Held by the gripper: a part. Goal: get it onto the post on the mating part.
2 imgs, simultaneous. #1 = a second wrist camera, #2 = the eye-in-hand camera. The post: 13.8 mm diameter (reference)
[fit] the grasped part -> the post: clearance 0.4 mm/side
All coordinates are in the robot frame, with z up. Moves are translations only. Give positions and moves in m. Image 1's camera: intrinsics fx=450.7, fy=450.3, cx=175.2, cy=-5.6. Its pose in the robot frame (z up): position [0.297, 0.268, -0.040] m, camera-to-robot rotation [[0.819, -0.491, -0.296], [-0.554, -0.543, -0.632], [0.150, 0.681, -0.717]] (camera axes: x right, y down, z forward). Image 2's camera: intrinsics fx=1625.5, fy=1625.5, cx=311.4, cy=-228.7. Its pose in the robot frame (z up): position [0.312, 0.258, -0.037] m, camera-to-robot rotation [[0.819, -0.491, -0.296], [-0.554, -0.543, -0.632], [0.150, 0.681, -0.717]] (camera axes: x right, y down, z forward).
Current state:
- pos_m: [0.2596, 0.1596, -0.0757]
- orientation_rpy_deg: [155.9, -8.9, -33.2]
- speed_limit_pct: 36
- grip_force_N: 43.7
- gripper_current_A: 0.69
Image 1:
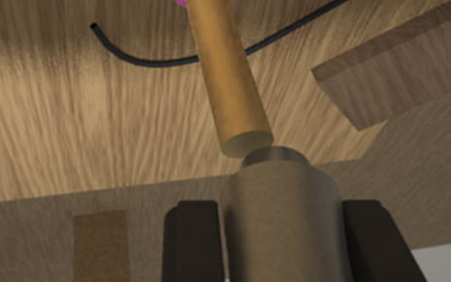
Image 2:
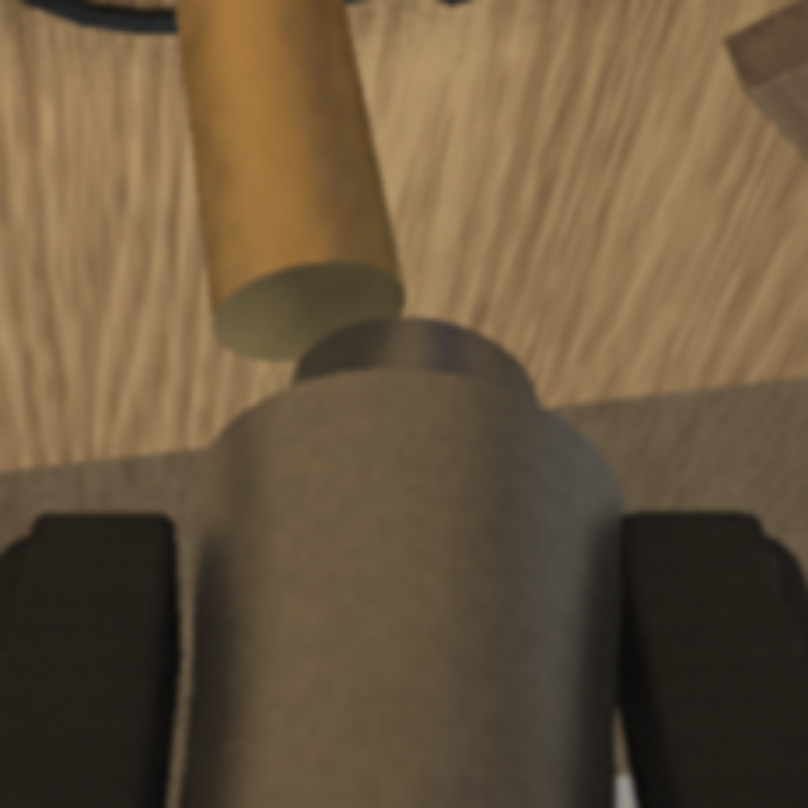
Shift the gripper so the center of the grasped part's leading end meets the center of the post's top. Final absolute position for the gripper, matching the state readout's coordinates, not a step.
[0.2575, 0.1683, -0.0803]
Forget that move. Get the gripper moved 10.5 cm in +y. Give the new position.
[0.2596, 0.2646, -0.0757]
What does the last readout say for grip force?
43.7 N
